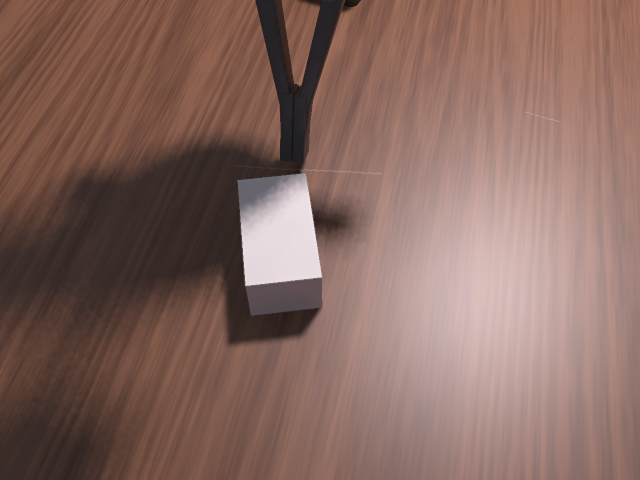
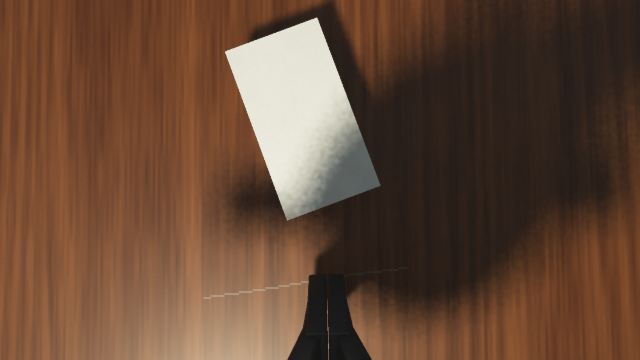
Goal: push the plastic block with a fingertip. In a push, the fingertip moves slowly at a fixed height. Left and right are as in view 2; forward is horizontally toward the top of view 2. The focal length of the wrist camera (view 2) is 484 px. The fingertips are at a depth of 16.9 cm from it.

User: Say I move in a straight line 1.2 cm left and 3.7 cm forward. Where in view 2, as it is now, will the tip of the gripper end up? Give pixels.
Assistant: [291, 186]

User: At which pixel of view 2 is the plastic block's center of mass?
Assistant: [303, 124]

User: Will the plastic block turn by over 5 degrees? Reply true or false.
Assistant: true
